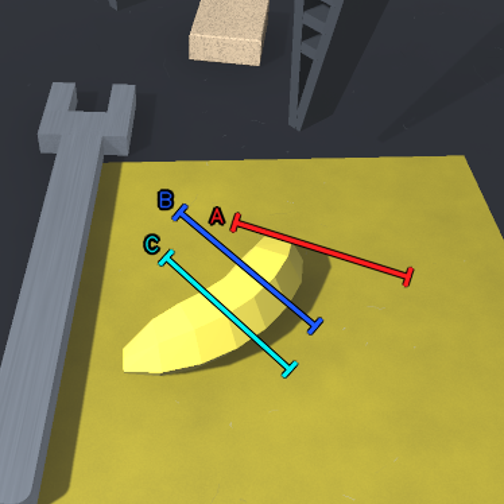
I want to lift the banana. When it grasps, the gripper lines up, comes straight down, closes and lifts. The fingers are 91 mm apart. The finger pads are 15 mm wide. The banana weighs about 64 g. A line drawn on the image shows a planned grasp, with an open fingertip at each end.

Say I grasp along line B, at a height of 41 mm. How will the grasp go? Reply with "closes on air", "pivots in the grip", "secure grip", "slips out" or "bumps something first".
closes on air
